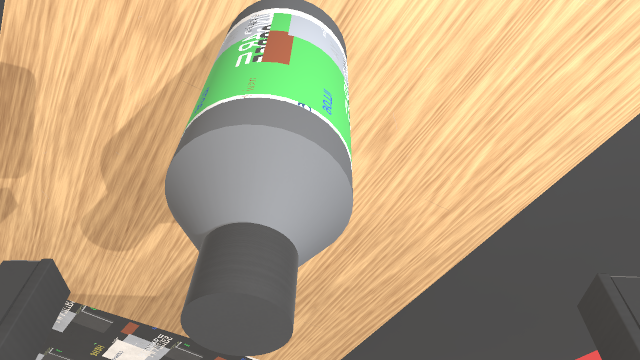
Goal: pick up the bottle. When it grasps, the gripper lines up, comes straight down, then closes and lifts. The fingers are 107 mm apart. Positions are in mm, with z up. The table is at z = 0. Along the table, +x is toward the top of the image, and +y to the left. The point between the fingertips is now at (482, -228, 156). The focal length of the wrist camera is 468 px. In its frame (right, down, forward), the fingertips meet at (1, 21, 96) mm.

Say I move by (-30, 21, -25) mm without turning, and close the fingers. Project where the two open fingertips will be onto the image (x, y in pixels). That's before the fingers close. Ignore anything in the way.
(66, 269) and (437, 279)

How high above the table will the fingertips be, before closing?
131 mm

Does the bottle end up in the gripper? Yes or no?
Yes
